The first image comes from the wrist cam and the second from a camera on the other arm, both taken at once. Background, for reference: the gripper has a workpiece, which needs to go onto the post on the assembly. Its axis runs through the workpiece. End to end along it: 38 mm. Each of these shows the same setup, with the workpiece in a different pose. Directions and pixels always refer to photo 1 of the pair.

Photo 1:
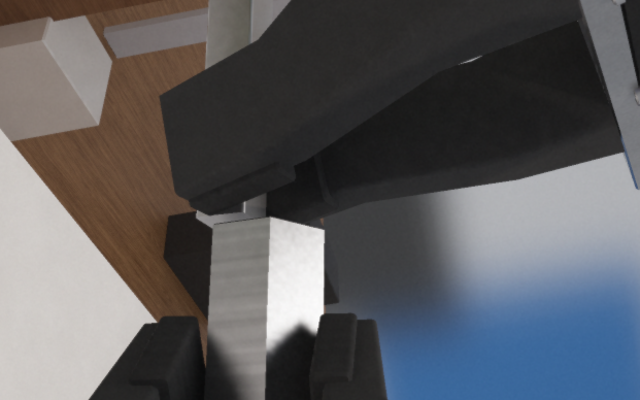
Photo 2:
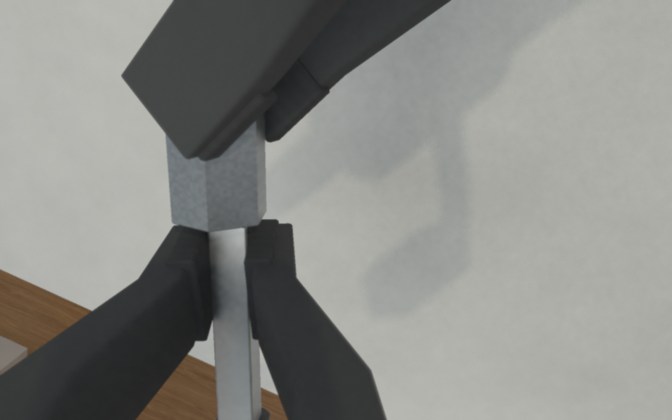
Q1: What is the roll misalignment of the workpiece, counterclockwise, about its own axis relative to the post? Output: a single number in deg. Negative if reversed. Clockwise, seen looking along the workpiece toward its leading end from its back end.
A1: 4

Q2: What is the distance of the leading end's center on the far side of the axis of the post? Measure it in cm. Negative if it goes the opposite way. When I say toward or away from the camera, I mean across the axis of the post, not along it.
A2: -0.28

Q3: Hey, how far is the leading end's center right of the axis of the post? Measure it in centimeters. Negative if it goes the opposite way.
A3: 0.66

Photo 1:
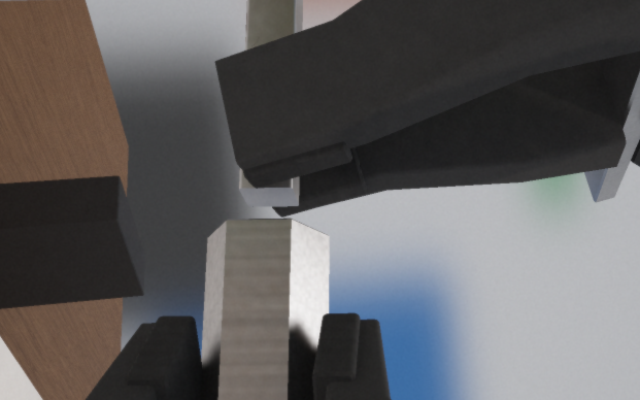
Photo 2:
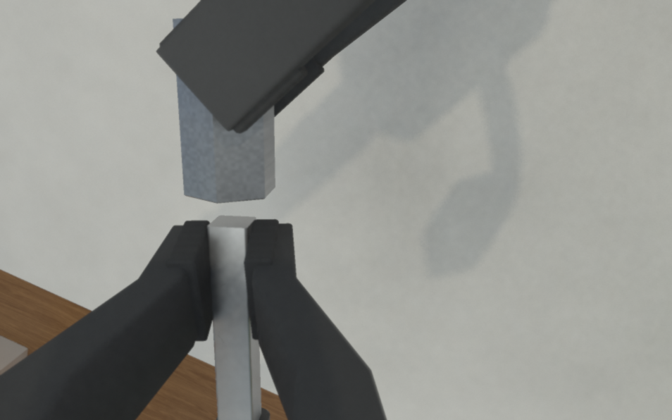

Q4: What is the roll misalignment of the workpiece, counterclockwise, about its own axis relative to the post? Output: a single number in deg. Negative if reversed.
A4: 0

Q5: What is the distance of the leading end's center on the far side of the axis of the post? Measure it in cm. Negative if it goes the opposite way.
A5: 0.00

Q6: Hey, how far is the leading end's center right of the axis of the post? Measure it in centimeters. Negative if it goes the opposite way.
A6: 0.00

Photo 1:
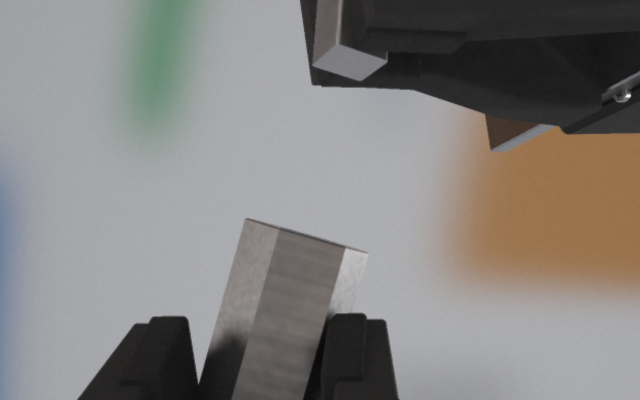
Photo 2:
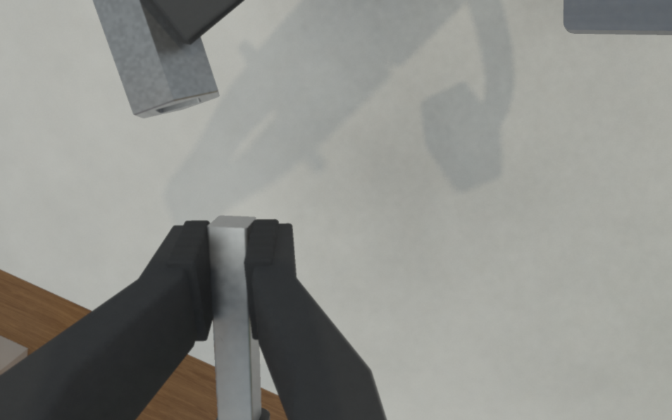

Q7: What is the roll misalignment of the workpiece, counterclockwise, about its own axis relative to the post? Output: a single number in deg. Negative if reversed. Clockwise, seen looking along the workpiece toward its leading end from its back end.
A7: 18

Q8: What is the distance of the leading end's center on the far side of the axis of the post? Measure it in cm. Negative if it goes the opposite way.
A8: 1.03

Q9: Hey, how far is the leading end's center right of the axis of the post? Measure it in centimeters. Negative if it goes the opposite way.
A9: -0.47
